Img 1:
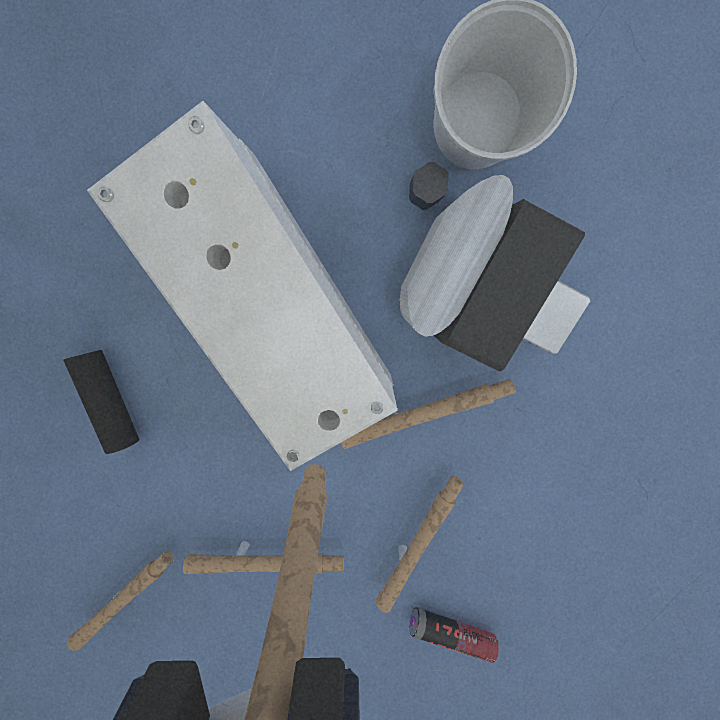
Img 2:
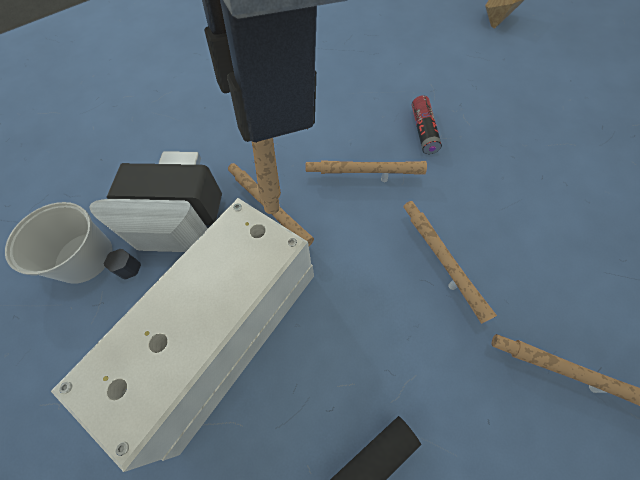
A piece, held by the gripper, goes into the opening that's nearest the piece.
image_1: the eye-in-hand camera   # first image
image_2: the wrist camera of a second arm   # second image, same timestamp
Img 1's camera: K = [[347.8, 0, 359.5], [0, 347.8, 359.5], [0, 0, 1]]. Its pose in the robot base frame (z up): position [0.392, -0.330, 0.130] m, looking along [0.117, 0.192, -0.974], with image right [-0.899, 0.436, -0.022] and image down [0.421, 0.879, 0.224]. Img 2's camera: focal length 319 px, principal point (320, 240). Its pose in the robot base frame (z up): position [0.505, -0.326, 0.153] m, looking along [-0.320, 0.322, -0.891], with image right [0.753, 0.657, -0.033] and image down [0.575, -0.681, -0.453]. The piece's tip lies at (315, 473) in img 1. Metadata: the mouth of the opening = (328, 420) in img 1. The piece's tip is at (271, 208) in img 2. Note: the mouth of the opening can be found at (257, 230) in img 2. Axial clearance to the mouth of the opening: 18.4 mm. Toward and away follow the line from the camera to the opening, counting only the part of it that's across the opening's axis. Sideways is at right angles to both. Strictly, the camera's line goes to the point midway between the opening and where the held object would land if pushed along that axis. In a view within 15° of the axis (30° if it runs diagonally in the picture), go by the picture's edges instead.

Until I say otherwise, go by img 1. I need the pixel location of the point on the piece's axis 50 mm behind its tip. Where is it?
(284, 644)
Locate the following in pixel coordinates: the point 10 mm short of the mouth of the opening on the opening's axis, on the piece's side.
(325, 432)
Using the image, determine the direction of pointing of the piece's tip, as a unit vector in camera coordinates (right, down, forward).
[-0.01, -0.32, 0.95]
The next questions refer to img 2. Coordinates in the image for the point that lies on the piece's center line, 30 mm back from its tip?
(265, 161)
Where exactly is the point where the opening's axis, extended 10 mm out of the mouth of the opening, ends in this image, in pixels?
(253, 221)
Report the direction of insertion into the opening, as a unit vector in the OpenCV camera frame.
[0.03, 0.45, 0.89]
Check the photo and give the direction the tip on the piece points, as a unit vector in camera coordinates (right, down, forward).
[-0.05, 0.51, 0.86]
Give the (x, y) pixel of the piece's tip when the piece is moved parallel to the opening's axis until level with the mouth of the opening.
(277, 227)
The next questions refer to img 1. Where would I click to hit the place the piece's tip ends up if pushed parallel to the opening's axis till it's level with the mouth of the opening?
(322, 446)
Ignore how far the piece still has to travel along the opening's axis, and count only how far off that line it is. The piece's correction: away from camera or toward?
Toward the camera.
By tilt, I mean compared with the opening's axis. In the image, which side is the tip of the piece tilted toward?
Left
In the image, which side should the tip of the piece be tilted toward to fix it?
Right
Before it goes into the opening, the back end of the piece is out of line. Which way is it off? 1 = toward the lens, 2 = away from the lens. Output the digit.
2
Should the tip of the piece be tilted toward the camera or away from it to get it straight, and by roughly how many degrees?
Away from the camera, 5°
